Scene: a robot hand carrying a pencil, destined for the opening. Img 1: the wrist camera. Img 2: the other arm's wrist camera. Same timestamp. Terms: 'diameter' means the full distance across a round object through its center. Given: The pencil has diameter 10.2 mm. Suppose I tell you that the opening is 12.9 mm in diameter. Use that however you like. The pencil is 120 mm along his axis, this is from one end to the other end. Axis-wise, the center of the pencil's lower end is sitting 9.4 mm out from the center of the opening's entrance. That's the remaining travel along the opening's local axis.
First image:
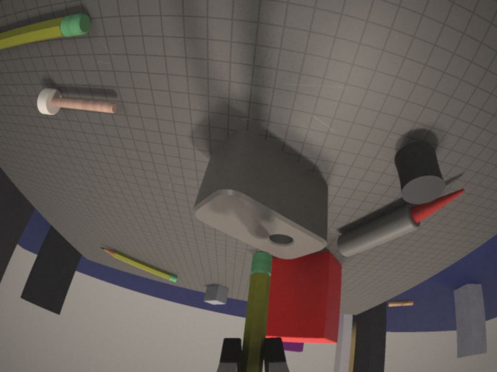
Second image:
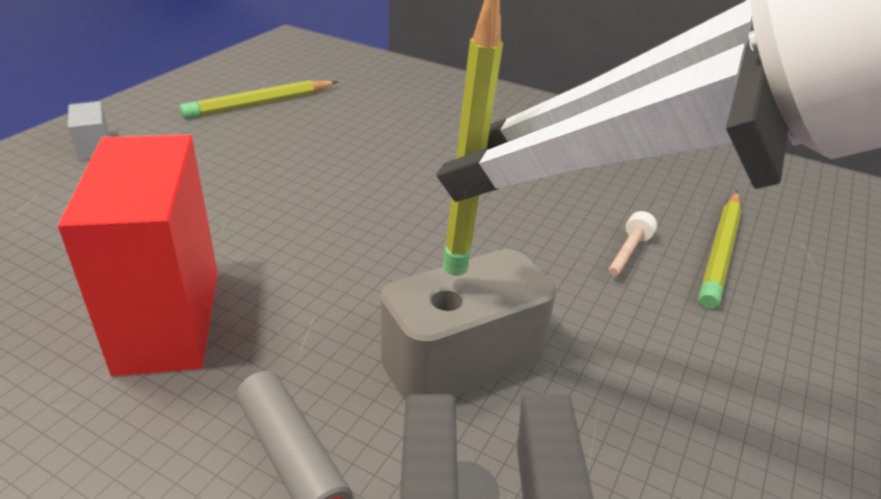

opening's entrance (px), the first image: [280, 240]
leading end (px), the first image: [262, 254]
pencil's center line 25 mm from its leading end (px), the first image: [258, 300]
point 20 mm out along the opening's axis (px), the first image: [276, 275]
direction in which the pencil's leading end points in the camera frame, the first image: [0.10, -0.76, 0.64]
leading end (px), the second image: [455, 268]
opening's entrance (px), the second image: [446, 298]
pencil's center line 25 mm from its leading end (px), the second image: [461, 221]
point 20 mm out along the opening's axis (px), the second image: [449, 259]
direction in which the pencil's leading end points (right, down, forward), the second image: [-0.08, 0.74, 0.67]
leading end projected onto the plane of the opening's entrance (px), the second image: [453, 286]
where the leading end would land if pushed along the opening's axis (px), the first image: [265, 238]

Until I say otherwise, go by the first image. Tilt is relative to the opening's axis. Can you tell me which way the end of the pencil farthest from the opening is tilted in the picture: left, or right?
Right

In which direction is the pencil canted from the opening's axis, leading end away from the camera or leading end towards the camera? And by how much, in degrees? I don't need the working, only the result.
4 degrees away

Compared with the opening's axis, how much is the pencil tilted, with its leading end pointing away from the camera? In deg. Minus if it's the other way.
4

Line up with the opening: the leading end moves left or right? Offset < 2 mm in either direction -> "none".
right

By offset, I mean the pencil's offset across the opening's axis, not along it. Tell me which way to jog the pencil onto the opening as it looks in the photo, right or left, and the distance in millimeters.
Right, 8.5 millimeters

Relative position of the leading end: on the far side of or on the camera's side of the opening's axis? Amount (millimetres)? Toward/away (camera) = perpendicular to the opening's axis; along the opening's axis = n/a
0.5 mm to the far side

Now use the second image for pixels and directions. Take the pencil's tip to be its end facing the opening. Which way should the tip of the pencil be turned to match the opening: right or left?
Right

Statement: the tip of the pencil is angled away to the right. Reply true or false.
false
